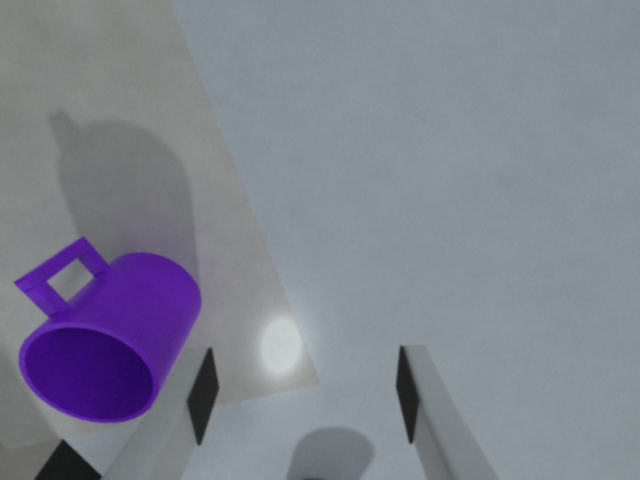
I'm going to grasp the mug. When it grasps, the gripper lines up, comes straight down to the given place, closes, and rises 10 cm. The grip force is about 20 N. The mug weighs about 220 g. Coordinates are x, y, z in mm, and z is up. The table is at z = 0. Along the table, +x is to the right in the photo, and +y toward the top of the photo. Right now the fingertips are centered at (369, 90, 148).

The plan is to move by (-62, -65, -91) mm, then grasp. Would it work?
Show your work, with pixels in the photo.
Open fingertips: (171, 339) and (269, 338)
Their height above the table: 58 mm
Way in: a finger hits the mug at (151, 361).
Answer: No.

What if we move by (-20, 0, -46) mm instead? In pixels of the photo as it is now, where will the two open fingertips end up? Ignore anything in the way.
(200, 296) and (337, 294)

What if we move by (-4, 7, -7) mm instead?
(206, 339) and (384, 337)
